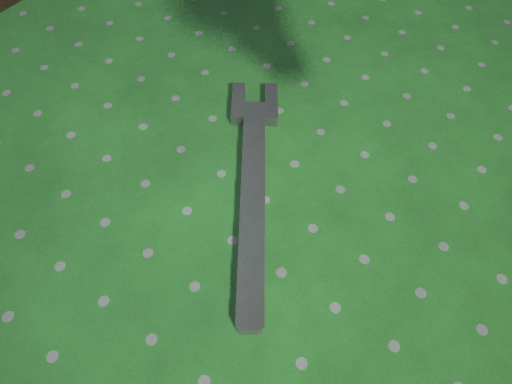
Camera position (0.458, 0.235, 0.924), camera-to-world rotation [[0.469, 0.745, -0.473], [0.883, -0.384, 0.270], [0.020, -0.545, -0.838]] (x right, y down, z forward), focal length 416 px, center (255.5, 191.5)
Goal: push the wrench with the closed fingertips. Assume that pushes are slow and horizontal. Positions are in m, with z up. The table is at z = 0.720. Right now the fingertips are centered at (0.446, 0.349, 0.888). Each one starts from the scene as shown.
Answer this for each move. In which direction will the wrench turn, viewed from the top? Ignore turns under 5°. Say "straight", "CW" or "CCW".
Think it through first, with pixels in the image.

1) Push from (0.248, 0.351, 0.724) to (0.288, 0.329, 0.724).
Center of mass: (253, 176)
Path: (255, 63) to (254, 109)
The line of the push goes through the center of mass.
That leaves almost no lever to turn it.
Answer: straight

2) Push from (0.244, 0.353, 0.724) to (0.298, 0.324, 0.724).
Center of mass: (253, 176)
Path: (256, 58) to (255, 121)
Looking along the push, its line passes 0.001 m left of the center of mass.
That leaves almost no lever to turn it.
Answer: straight
